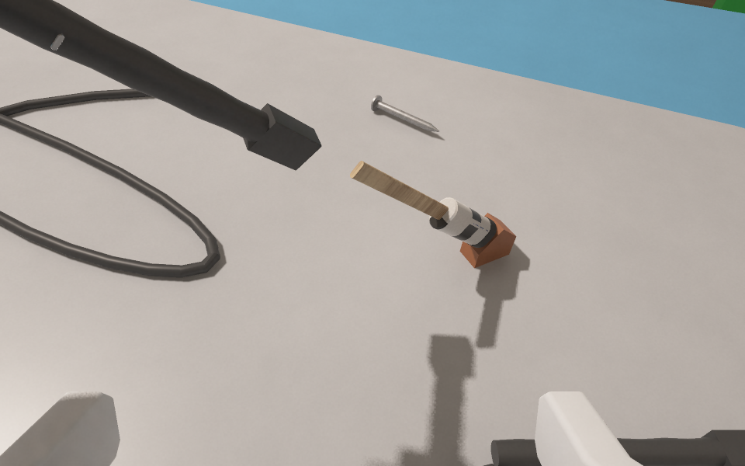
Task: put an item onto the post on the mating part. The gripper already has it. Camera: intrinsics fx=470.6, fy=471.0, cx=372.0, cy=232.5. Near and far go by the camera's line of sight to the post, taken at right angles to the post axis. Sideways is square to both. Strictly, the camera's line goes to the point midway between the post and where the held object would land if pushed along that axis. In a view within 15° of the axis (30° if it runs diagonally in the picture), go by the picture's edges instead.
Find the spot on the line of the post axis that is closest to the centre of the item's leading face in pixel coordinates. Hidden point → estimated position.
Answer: (327, 154)
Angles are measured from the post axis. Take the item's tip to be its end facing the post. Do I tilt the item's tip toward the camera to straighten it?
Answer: Yes.
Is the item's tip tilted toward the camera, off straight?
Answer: No.
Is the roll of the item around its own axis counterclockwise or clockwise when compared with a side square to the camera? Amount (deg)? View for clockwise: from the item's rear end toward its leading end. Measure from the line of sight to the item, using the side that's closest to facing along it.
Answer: Clockwise, 30.3°
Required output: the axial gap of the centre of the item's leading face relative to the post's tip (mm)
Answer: 11.1 mm
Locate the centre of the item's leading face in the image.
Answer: (305, 150)
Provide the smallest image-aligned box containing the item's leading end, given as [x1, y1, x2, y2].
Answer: [288, 128, 322, 171]
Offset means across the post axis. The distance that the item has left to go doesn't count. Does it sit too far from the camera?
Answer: Yes.
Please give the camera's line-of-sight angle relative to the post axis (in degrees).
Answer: 47.0°
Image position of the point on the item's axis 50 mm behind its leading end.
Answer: (112, 55)
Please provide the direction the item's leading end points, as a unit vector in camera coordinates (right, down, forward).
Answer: [0.57, 0.19, 0.80]
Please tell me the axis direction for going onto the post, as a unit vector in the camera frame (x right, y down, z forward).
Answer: [0.63, 0.23, 0.74]
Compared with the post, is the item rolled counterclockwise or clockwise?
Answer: Clockwise
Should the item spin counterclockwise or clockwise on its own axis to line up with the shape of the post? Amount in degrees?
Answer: Counterclockwise, 11.3°
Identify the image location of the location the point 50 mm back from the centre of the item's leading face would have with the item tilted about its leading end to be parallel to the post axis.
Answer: (104, 51)
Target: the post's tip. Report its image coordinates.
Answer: (356, 169)
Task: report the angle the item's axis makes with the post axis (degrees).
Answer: 5.3°
